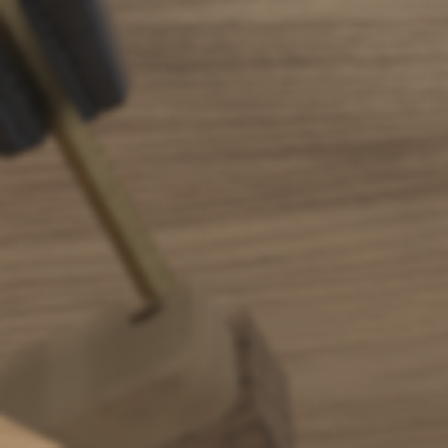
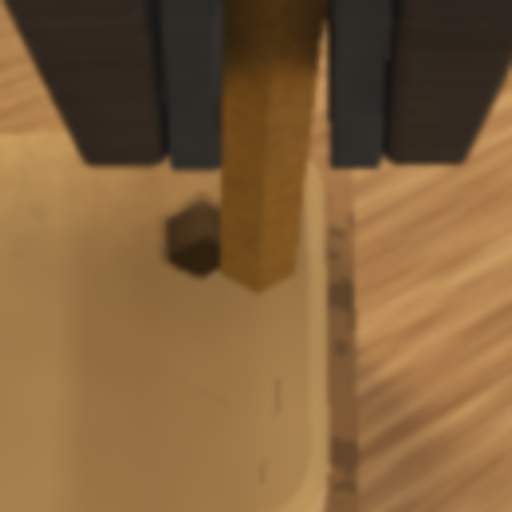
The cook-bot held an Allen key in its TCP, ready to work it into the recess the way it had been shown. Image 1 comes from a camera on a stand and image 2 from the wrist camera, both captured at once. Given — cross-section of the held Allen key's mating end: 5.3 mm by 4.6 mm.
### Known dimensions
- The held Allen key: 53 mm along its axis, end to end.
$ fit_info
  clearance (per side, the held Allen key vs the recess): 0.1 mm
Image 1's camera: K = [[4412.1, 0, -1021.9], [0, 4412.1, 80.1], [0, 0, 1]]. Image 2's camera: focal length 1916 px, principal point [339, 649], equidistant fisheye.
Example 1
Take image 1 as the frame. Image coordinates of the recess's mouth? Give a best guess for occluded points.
[144, 312]
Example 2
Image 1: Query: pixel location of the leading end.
[159, 291]
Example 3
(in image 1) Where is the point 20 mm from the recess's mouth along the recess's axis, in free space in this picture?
[71, 189]
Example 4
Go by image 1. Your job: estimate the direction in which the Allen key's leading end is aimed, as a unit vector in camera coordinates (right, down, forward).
[0.51, 0.83, 0.23]
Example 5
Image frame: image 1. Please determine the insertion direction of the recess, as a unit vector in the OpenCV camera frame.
[0.53, 0.82, 0.19]
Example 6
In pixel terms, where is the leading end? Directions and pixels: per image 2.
[257, 255]
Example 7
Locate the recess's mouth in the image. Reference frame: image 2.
[201, 236]
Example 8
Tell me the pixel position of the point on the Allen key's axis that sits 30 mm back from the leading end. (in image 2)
[270, 31]
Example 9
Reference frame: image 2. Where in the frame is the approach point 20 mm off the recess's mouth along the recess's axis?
[188, 93]
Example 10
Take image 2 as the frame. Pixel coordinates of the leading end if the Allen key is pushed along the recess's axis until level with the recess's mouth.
[258, 272]
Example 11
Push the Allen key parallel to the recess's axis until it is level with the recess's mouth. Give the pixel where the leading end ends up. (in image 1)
[169, 309]
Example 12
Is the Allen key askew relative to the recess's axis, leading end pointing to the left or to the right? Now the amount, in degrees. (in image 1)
left, 1 degree
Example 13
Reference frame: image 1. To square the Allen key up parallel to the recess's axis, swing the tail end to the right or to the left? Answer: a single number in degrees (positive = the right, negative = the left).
-1
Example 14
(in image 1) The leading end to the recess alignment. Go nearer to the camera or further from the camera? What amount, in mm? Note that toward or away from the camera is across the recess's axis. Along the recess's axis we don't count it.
further, 3.1 mm
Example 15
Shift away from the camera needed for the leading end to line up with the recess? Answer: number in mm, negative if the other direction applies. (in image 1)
3.1
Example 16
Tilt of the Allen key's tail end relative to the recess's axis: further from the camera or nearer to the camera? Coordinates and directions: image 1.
nearer
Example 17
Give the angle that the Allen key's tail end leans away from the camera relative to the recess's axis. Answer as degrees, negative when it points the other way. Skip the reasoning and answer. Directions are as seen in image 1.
-2
